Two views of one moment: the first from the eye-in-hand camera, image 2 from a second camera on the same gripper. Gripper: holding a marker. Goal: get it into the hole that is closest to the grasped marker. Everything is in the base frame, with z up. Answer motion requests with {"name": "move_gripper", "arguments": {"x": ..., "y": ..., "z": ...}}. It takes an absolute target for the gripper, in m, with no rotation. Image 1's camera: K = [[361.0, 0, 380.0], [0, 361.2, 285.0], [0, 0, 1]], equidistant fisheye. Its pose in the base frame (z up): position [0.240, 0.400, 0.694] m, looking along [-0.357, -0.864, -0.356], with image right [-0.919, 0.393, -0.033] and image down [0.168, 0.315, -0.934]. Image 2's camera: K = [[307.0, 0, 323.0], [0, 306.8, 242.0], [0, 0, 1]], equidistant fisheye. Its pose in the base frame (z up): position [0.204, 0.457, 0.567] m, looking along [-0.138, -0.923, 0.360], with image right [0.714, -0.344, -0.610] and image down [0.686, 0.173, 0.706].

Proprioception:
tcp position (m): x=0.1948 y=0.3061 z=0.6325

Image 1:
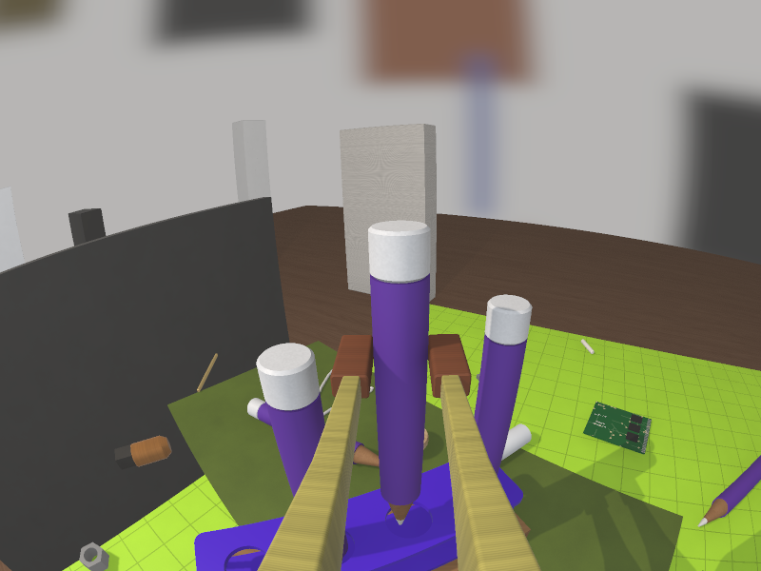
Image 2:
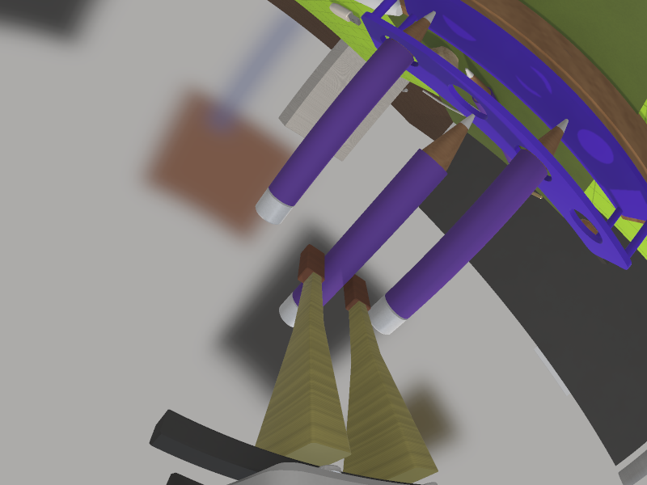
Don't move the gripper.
{"name": "move_gripper", "arguments": {"x": 0.1948, "y": 0.3061, "z": 0.6325}}
